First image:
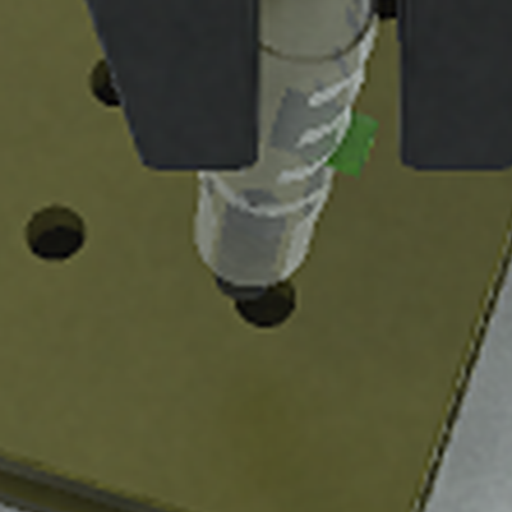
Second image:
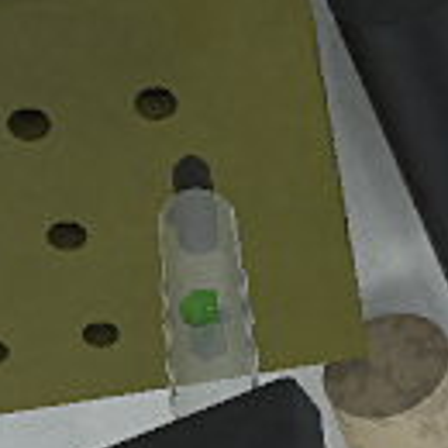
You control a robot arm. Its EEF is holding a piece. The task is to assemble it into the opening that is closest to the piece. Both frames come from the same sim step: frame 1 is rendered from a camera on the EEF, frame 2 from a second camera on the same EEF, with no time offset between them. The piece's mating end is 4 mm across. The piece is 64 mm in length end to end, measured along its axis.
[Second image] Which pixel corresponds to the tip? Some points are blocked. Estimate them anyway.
(190, 165)

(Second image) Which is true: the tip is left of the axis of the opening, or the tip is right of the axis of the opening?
right

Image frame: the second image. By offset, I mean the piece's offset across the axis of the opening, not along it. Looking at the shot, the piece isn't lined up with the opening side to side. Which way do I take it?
Left

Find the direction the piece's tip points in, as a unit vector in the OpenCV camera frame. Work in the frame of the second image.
[-0.13, -0.65, 0.75]

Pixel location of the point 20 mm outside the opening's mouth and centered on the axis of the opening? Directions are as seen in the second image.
(161, 233)

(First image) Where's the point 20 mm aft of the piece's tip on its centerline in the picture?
(264, 176)

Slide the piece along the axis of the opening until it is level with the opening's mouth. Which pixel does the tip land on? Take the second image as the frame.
(186, 101)

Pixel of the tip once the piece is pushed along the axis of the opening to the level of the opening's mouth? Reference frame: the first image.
(246, 336)

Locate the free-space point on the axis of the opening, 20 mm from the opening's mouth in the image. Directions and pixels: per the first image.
(258, 180)

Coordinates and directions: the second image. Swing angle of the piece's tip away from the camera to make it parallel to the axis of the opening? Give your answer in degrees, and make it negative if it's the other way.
-8

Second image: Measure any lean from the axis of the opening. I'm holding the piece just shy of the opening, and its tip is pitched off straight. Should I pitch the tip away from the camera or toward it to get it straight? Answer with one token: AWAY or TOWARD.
TOWARD

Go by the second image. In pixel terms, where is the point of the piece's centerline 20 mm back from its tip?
(203, 283)

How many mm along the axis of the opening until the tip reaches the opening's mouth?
10.2 mm

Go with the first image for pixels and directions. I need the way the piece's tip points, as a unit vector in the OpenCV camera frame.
[-0.10, 0.25, 0.96]

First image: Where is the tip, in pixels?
(241, 281)

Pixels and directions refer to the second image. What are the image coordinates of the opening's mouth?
(155, 103)

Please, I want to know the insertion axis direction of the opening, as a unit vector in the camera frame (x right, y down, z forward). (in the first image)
[0.01, 0.33, 0.95]

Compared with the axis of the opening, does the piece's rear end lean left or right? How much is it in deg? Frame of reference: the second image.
1° right

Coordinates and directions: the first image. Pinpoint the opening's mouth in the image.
(265, 299)

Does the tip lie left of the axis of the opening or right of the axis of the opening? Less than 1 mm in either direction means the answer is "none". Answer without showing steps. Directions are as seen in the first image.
left

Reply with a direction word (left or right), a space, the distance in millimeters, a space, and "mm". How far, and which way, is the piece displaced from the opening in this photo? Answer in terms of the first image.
left 1.7 mm
